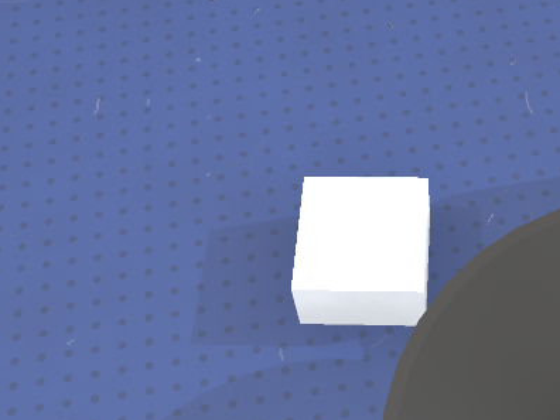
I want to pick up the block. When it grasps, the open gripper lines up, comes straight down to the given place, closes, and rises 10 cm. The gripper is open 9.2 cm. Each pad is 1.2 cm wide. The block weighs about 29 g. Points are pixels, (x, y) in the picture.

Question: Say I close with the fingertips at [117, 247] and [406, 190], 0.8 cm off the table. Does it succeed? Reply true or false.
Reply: false
